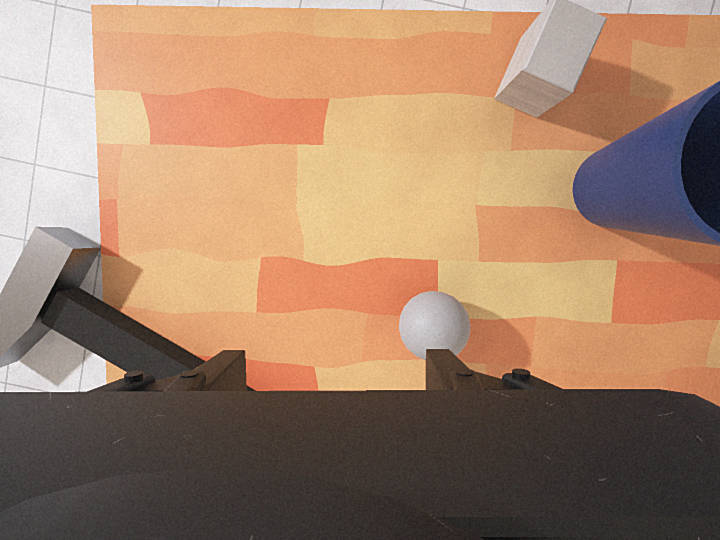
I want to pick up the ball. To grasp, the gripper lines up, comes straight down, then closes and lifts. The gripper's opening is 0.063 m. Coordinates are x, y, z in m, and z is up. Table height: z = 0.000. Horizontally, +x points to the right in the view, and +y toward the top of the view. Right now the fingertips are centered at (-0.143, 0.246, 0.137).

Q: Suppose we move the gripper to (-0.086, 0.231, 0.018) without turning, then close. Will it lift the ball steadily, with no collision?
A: Yes
